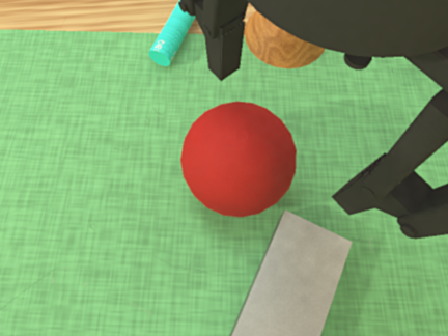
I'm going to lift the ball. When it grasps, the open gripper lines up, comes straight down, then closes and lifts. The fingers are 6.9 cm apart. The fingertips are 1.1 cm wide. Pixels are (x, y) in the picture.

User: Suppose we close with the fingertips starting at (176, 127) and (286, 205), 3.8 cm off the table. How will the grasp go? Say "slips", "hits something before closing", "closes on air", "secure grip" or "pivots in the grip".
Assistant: secure grip
